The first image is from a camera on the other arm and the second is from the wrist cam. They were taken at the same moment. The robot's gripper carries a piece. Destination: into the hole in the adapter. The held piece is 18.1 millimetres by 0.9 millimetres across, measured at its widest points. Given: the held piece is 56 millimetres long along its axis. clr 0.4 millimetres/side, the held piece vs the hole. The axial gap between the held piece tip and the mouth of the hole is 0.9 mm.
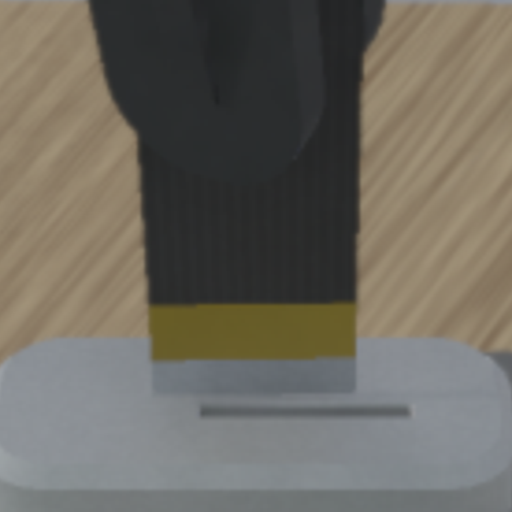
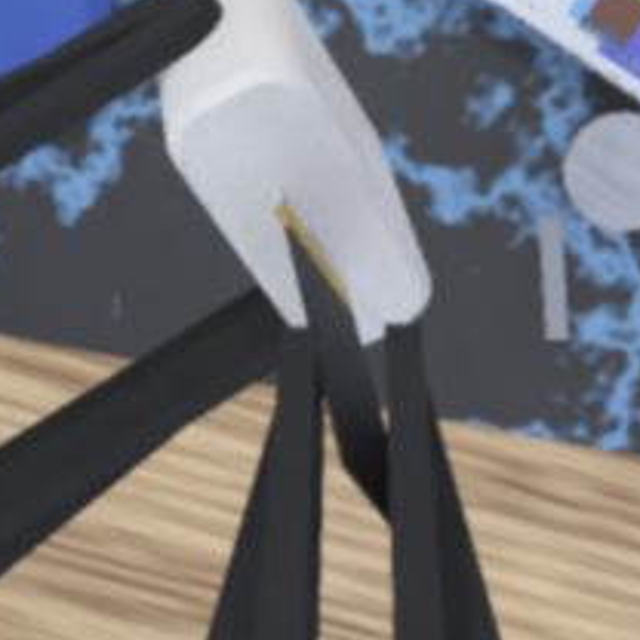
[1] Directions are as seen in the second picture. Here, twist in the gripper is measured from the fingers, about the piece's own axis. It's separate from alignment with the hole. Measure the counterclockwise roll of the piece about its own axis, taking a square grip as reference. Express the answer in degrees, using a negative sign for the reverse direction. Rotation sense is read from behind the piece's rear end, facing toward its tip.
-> 26

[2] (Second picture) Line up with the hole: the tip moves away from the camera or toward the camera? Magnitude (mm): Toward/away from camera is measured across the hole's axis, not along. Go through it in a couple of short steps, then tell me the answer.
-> The second picture: tip at [309, 232], hole at [314, 257]
The first picture: tip at [254, 391], hole at [306, 410]
Let g be the gap along the axis, d the offset away from the second picture's camera, and s the offset to the right in the second picture
s ≈ 0.2 mm
In the second picture it looks -3.5 mm out along the axis: 0.57 g + 0.82 d = -3.5
In the first picture it looks 1.7 mm out along the axis: 0.76 g - 0.18 d + 0.62 s = 1.7
Solving: g = 0.9 mm, d = -4.9 mm
=> 4.9 mm away
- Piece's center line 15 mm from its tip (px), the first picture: [251, 255]
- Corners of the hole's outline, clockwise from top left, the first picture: [201, 404], [410, 404], [411, 415], [200, 415]
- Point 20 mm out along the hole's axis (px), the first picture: [306, 225]
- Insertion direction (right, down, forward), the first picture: [0.00, 0.78, 0.62]
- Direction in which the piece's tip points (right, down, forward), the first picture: [0.00, 0.78, 0.62]
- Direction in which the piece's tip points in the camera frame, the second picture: [-0.18, -0.54, 0.82]
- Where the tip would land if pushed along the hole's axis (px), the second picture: [308, 228]
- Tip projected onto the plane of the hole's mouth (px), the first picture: [254, 398]
